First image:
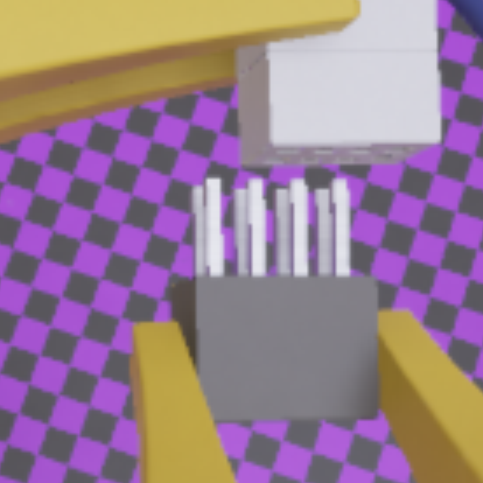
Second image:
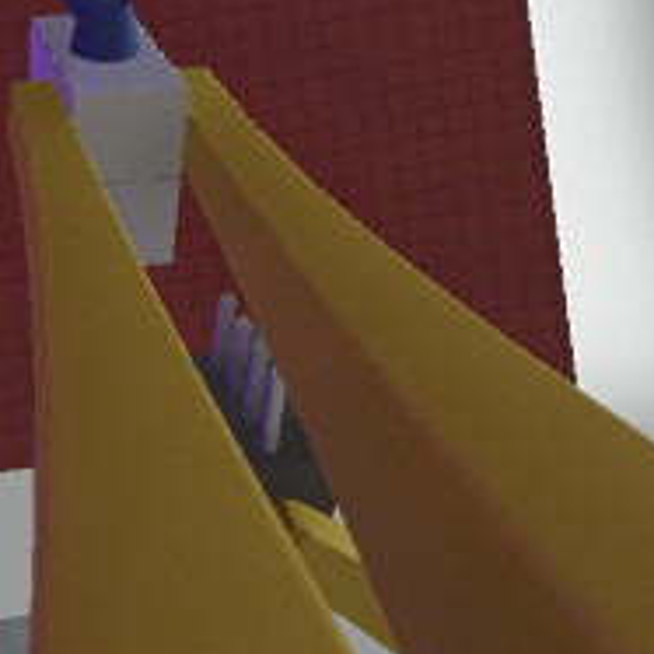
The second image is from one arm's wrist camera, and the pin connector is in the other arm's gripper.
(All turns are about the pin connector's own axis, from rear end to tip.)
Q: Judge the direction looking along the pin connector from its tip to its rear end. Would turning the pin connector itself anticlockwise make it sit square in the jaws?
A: no
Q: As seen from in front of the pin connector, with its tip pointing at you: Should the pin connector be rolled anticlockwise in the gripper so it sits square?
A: no
